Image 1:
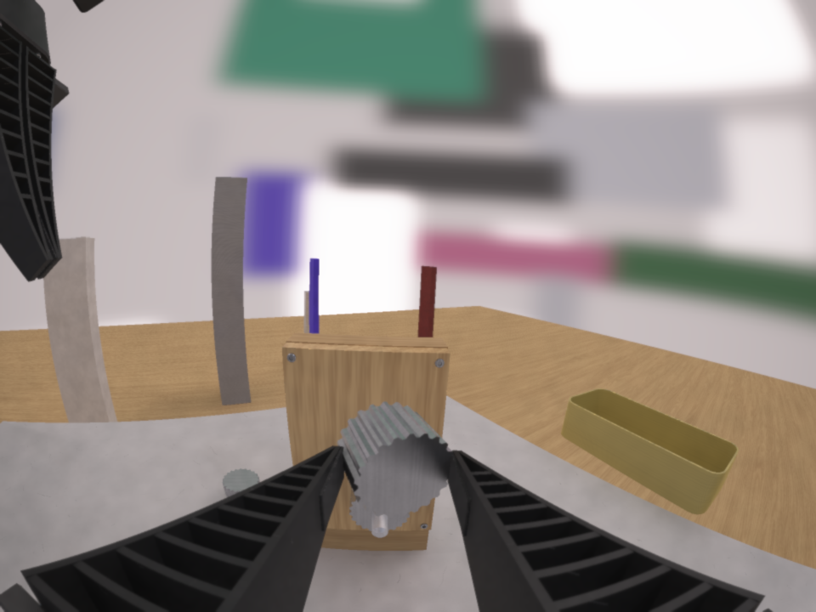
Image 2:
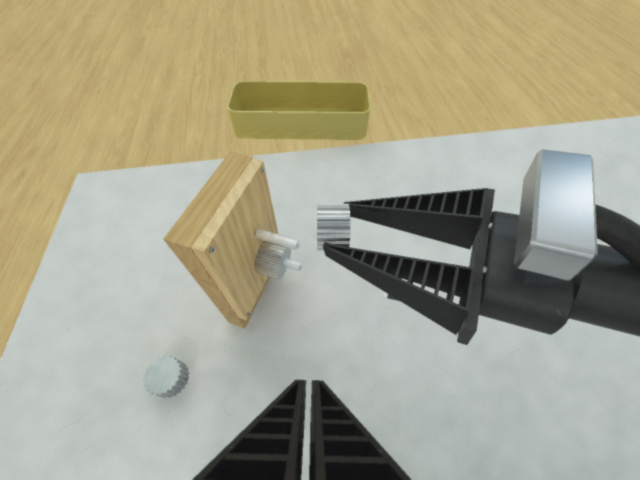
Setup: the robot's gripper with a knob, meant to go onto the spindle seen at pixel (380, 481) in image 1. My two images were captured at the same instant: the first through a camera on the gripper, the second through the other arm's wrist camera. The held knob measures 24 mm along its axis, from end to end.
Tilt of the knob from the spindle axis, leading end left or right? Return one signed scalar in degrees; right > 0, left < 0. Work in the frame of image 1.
-19
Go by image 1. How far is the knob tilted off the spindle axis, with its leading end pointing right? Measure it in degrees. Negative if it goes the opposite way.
-19
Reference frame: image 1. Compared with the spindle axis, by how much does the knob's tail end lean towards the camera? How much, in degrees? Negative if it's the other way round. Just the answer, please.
0
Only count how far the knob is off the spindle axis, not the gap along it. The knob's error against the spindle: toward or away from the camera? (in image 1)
Toward
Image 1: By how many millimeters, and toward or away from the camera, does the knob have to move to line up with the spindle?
33.5 mm away from the camera.
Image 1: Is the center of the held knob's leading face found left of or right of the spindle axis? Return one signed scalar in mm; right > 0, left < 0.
0.9
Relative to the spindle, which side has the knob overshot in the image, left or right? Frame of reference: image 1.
Right
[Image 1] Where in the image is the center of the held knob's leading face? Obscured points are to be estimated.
(382, 442)
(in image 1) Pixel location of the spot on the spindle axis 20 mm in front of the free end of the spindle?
(380, 510)
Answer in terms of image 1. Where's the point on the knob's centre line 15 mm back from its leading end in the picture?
(396, 464)
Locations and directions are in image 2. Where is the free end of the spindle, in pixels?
(299, 245)
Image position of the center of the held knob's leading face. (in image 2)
(317, 227)
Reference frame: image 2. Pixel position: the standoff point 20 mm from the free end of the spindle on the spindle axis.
(321, 252)
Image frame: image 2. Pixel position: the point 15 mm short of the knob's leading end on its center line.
(336, 227)
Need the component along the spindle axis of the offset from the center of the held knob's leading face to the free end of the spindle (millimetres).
16.6
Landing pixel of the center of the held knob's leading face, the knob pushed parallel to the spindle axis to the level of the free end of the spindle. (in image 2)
(296, 221)
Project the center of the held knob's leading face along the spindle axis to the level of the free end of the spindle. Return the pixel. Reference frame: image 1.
(382, 421)
